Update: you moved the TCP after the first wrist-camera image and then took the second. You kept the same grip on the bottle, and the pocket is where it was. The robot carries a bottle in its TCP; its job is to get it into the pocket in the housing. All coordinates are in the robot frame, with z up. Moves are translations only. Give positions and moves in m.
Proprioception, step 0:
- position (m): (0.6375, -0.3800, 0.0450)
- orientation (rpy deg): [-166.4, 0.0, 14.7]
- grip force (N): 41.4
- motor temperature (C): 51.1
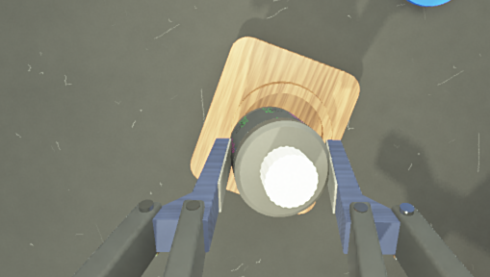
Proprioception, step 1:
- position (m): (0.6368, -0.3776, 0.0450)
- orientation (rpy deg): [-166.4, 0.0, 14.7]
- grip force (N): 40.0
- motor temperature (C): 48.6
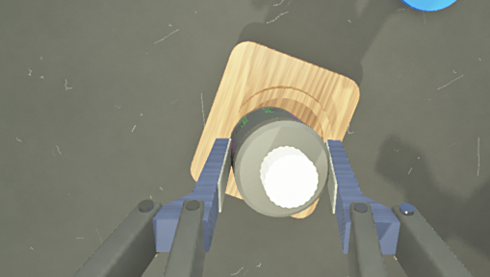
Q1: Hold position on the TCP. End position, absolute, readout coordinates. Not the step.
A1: (0.6368, -0.3776, 0.0450)
